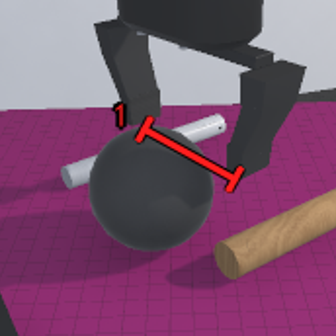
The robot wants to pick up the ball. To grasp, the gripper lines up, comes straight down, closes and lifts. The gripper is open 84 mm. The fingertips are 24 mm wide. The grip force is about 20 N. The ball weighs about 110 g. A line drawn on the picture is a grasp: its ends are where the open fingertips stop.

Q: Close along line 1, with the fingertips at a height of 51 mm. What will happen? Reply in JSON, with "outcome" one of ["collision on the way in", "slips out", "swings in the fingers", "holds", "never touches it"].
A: {"outcome": "slips out"}
